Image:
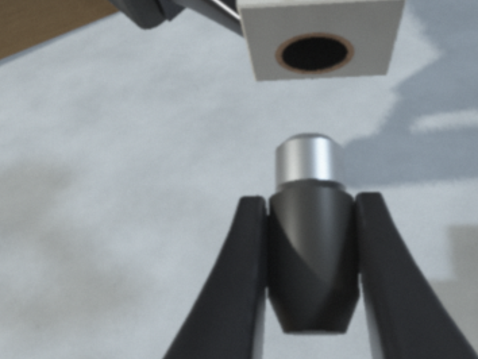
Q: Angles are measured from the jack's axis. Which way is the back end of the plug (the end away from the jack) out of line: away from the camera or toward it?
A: Toward it
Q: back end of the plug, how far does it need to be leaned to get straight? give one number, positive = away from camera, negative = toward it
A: +2.4°
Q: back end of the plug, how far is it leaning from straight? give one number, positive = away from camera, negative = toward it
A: -2.4°
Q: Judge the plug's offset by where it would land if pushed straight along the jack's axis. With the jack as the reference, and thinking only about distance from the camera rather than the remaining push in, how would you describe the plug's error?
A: Further from the camera than the target
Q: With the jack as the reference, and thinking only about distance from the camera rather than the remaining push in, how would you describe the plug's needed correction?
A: Closer to the camera
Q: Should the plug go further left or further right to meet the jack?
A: right
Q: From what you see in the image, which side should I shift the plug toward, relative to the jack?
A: The right
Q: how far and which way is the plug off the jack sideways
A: 2.3 mm left
